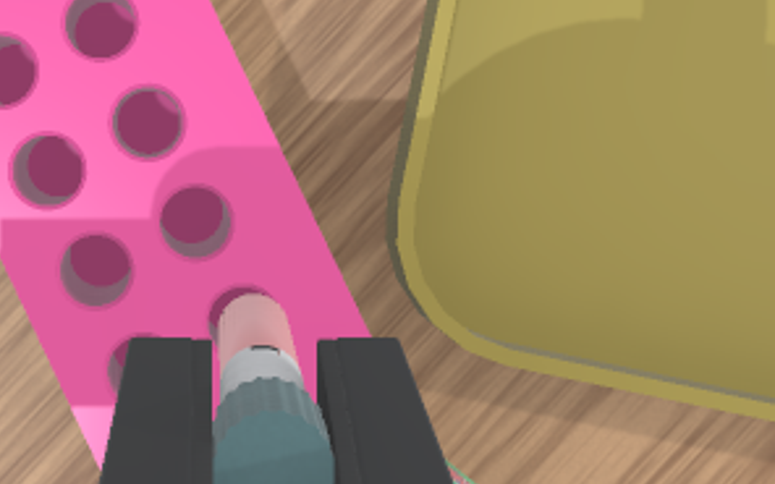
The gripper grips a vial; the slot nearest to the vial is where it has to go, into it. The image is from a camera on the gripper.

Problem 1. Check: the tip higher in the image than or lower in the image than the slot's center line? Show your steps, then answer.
Tip at (253, 327), slot at (243, 323)
Gap along the axis ≈ 21.9 mm
Pushed straight in, it lands at (245, 310)
Its miss has a component of 13.0 px toward the top of the picture
Scale that way ≈ 7.19 px/mm
Offset = 13.0 / 7.19 = 1.8 mm
Answer: higher

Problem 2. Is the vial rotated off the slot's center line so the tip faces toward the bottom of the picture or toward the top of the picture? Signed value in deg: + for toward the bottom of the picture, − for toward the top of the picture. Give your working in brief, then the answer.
Tip at (253, 327)
50 mm back along its center line: (266, 420)
If it were straight, that would be at (278, 383)
The difference has a component of 37.4 px toward the bottom of the picture
At about 9.96 px/mm, that's 37.4 / 9.96 = 3.8 mm
Its tail end leans asin(3.8 / 50) = 4° that way, so its tip points toward the top of the picture
Answer: -4

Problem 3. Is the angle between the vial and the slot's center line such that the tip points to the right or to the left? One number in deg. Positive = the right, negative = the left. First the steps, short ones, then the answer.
Tip at (253, 327)
50 mm back along its center line: (266, 420)
If it were straight, that would be at (278, 383)
The difference has a component of 12.2 px to the left
At about 9.86 px/mm, that's 12.2 / 9.86 = 1.2 mm
Its tail end leans asin(1.2 / 50) = 1° that way, so its tip points to the right
Answer: 1

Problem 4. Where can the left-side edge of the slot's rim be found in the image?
(208, 323)

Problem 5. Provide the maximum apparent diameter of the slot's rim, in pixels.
71 px

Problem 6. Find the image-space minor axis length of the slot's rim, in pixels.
70 px

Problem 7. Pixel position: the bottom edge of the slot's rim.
(243, 358)

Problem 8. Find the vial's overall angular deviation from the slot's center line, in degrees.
5°
